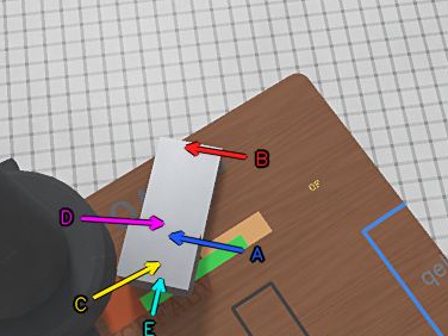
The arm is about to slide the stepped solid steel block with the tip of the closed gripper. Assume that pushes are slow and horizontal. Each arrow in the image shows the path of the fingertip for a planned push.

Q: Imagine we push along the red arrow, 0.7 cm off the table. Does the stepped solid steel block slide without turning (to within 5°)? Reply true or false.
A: false
